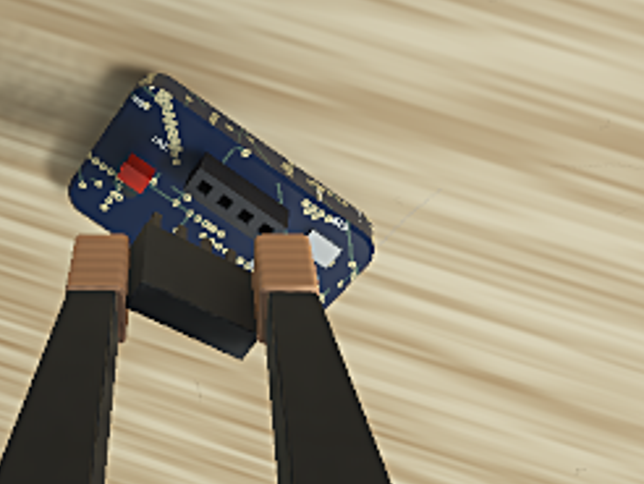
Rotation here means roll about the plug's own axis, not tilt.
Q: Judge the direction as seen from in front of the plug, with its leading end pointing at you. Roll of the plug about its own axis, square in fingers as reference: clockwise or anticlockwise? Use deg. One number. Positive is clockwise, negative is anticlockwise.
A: -30

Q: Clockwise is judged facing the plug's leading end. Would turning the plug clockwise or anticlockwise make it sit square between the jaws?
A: clockwise
